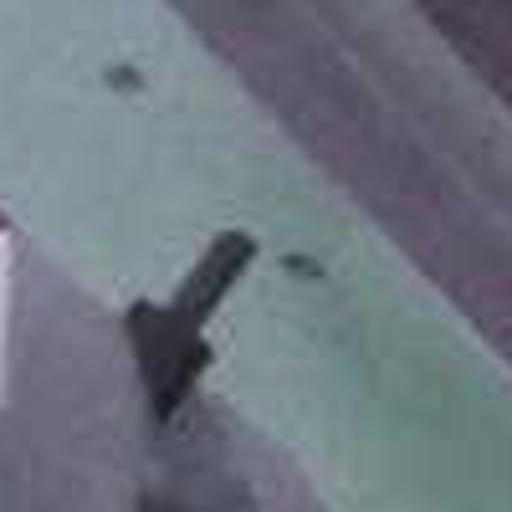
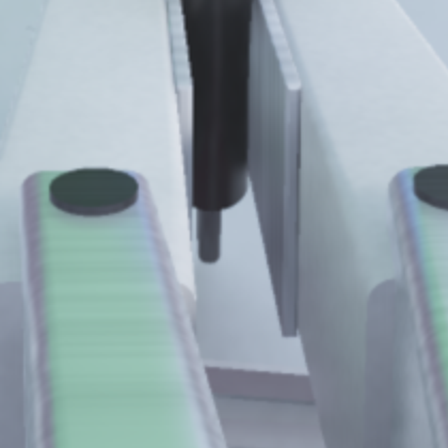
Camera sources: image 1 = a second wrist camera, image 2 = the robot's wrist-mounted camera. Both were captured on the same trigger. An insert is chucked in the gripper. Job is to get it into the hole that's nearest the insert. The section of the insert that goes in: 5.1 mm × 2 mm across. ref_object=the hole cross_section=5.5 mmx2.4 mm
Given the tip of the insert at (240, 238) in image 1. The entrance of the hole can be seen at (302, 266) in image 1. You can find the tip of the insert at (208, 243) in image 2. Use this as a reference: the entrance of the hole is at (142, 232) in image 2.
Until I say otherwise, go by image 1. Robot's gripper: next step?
Swing the insert's rear end 4° left and 7° to the near side, pivoting on its tip. Move the insert 4.5 mm right and 4.7 mm to the far side. Then slide it straight in.
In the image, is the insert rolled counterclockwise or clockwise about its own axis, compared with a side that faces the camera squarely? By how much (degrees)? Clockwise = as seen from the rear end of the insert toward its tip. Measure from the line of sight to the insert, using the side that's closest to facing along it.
Hard to tell from this view: somewhere between 41° clockwise and 8° clockwise. I'd look again from closer, or from another side.
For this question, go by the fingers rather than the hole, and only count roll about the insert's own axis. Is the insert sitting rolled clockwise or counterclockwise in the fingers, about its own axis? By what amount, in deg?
0°
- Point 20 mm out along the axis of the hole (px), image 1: (123, 476)
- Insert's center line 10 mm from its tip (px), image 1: (155, 354)
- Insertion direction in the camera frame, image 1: [0.66, -0.69, 0.29]
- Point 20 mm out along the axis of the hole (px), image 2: (168, 78)
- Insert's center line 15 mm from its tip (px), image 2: (212, 114)
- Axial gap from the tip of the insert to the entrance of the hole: 3.1 mm
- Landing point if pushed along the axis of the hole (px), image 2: (203, 265)
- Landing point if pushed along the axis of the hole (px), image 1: (268, 206)
